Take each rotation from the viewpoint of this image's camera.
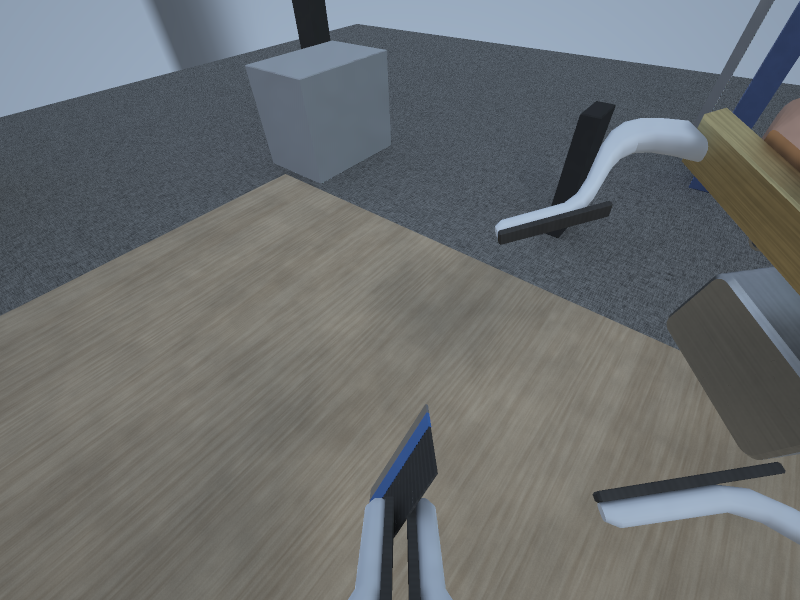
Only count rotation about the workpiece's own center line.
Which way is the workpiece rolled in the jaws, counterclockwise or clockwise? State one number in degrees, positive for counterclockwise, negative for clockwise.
-30

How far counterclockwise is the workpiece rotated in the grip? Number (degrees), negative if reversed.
-30
